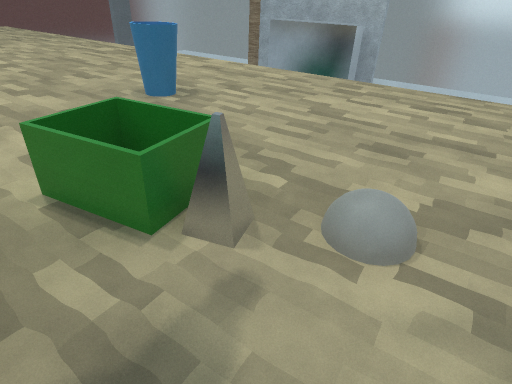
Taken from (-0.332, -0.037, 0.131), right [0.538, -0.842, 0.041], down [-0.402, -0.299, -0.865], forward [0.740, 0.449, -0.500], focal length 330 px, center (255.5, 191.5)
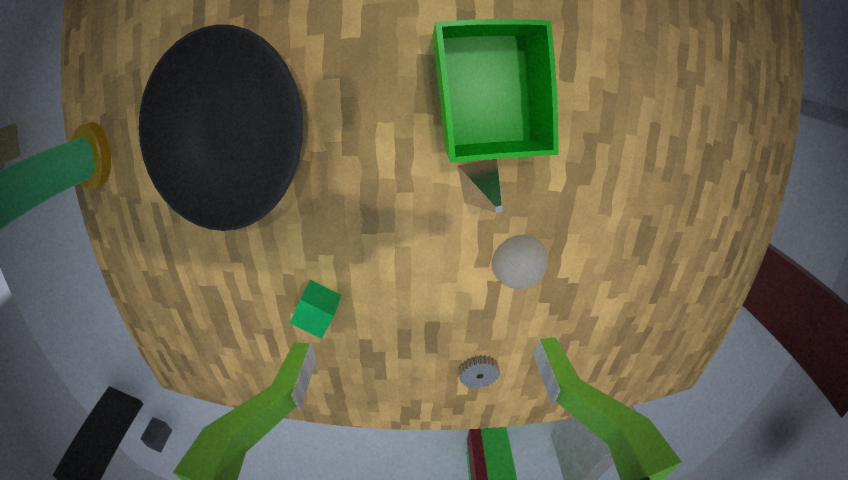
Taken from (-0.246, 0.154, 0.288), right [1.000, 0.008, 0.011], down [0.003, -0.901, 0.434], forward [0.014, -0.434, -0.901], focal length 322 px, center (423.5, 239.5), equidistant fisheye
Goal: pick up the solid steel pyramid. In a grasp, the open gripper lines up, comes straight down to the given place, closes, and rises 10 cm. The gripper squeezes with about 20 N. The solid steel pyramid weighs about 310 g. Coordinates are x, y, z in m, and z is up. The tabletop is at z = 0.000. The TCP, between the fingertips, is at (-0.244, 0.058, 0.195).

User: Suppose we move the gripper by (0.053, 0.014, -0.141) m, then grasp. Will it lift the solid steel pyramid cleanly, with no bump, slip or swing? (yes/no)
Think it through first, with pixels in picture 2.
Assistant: Open fingertips: (431, 205) and (546, 205)
Their height above the table: 0.054 m
Way in: clear.
The fingers overlap it by 0.023 m from their tips.
Width at the pads: 0.015 m
Once gripped, the pads press on it about 15° from head-on.
Weight: about 310 g
Center of mass: (484, 187), 0.004 m horizontally from the middle of where it's gripped
The pads can hold that.
Answer: yes

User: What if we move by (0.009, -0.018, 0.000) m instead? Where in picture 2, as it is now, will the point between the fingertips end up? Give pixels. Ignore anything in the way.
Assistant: (445, 380)

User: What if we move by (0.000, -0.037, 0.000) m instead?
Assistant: (424, 405)

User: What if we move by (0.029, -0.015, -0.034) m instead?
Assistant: (480, 326)

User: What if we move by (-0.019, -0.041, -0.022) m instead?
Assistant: (389, 375)

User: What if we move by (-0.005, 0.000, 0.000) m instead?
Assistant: (413, 354)

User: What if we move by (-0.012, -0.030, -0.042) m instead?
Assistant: (401, 338)

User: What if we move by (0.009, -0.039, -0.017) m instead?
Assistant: (442, 381)

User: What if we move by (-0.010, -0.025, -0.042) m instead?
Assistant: (405, 330)
